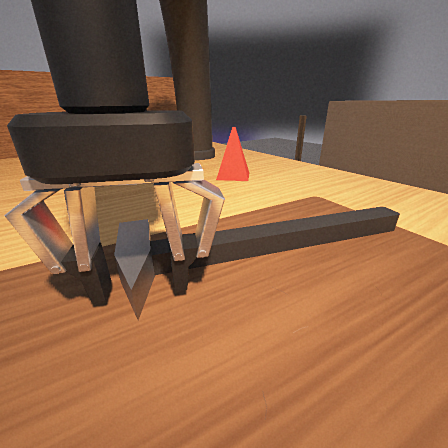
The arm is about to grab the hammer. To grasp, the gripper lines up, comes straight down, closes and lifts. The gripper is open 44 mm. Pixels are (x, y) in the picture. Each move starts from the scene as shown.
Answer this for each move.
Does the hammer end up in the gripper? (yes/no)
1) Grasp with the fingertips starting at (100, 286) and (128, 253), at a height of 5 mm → no
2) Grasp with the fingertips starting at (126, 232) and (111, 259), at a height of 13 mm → no
